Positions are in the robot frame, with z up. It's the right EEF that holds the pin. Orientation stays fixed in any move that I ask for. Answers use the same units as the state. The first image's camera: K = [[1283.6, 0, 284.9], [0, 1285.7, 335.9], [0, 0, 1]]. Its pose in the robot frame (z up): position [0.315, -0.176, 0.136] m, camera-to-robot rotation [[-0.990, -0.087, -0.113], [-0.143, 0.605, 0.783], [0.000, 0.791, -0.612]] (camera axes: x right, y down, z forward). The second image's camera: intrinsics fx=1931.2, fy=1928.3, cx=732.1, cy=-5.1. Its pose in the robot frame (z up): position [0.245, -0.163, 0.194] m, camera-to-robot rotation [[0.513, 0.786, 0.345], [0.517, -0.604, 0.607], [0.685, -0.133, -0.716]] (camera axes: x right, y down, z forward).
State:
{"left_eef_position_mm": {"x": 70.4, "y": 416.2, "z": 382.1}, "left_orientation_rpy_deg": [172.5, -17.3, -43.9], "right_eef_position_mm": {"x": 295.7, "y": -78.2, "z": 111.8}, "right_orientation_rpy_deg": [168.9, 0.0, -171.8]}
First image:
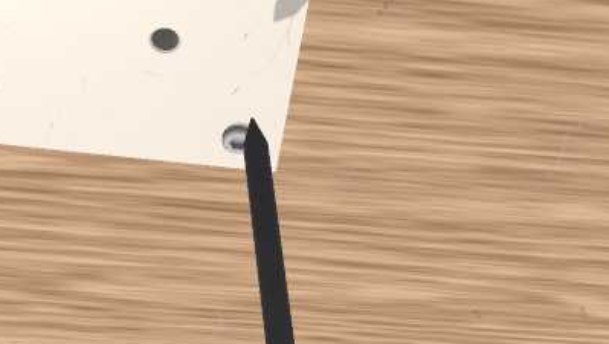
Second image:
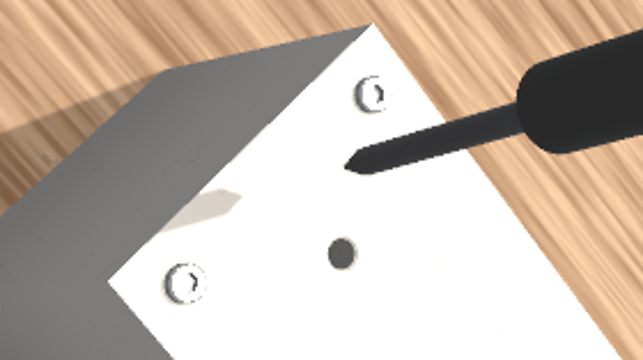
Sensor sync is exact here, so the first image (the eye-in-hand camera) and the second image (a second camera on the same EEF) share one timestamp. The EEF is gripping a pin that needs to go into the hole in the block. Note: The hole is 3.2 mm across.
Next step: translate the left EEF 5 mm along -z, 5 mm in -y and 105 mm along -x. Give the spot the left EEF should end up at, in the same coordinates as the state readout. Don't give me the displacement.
{"x": -34.6, "y": 411.2, "z": 377.1}

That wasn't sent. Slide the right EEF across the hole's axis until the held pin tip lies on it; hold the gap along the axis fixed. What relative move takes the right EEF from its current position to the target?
{"x": 10.4, "y": -0.6, "z": 0.0}

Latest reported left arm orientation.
[172.5, -17.3, -43.9]
